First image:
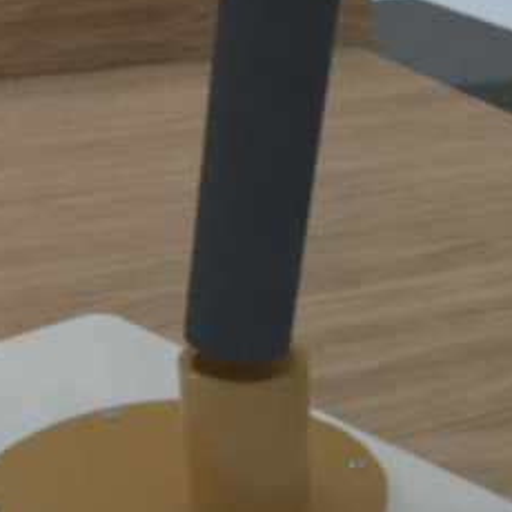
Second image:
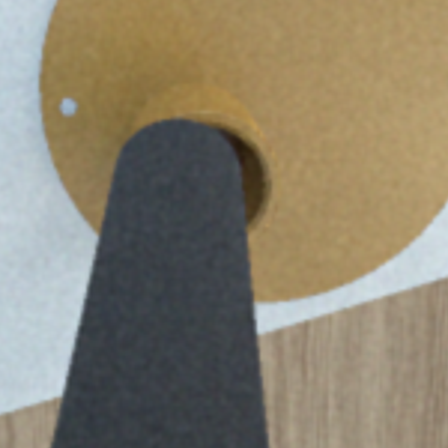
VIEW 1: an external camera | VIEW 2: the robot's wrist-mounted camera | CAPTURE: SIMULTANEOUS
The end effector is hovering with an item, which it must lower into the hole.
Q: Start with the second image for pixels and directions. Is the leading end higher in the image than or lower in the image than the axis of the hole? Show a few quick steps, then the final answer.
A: Leading end at [177, 178], hole at [204, 187]
Gap along the axis ≈ 7.8 mm
Pushed straight in, it lands at [175, 170]
Its miss has a component of 17.3 px up in the image
Scale that way ≈ 4.37 px/mm
Offset = 17.3 / 4.37 = 4.0 mm
Answer: Higher

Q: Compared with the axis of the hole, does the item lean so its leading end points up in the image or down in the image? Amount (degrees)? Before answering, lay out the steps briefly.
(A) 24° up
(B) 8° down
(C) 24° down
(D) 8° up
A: Leading end at [177, 178]
50 mm back along its center line: [170, 290]
If it were straight, that would be at [187, 250]
The difference has a component of 41.3 px down in the image
At about 5.76 px/mm, that's 41.3 / 5.76 = 7.2 mm
Its tail end leans asin(7.2 / 50) = 8° that way, so its leading end points up in the image
Answer: D

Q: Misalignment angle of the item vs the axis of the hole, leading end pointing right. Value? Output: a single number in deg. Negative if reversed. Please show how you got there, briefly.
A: Leading end at [177, 178]
50 mm back along its center line: [170, 290]
If it were straight, that would be at [187, 250]
The difference has a component of 17.0 px left
At about 6.07 px/mm, that's 17.0 / 6.07 = 2.8 mm
Its tail end leans asin(2.8 / 50) = 3° that way, so its leading end points right
Answer: 3

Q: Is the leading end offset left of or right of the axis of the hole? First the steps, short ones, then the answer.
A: Leading end at [177, 178], hole at [204, 187]
Gap along the axis ≈ 7.8 mm
Pushed straight in, it lands at [175, 170]
Its miss has a component of 28.4 px left
Scale that way ≈ 4.5 px/mm
Offset = 28.4 / 4.5 = 6.3 mm
Answer: Left

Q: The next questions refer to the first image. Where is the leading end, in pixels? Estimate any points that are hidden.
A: [237, 339]

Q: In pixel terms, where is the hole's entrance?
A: [243, 356]

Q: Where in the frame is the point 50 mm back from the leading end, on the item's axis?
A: [261, 146]

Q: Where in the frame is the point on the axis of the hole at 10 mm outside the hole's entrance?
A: [242, 320]

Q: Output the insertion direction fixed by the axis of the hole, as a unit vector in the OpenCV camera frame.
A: [0.00, 0.88, 0.47]

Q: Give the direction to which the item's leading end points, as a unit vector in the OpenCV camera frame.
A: [-0.16, 0.88, 0.45]

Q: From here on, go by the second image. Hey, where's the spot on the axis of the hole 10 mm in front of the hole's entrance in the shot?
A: [207, 199]

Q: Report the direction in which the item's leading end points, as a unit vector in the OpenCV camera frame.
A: [0.05, -0.39, 0.92]

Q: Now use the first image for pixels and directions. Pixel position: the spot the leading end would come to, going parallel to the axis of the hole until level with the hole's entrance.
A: [238, 367]
